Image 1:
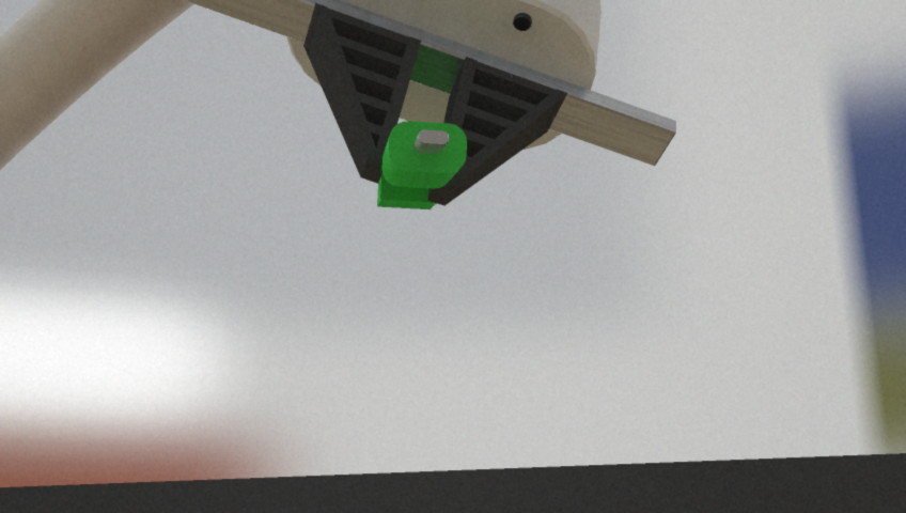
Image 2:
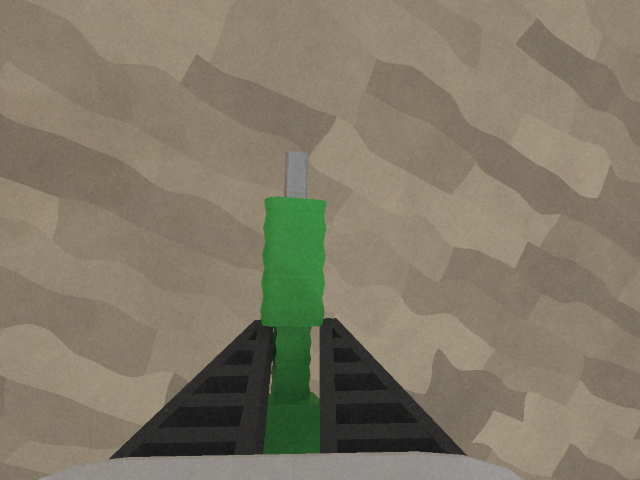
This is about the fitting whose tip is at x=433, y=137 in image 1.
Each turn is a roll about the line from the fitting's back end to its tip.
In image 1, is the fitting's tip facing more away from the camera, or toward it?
toward
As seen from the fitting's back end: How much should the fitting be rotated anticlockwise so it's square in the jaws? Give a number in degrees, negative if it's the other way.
+15
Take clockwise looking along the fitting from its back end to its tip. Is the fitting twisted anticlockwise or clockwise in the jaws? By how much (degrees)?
clockwise, 15°
